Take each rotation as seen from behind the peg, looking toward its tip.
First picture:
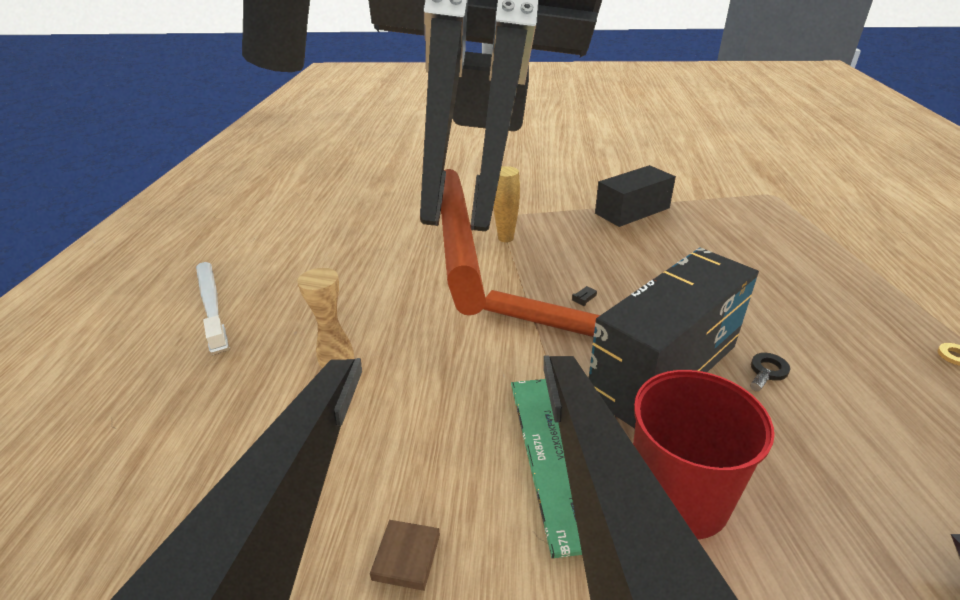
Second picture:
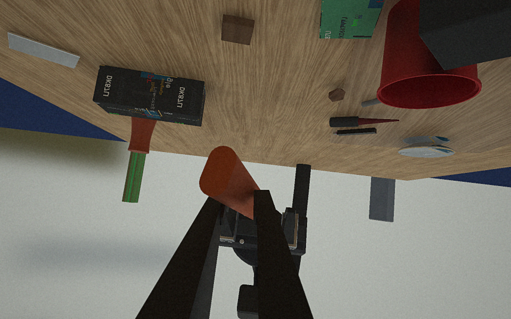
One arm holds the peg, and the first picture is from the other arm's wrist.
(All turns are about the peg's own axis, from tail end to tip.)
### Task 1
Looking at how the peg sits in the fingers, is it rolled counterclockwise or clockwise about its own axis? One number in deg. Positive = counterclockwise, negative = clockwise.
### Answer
-21
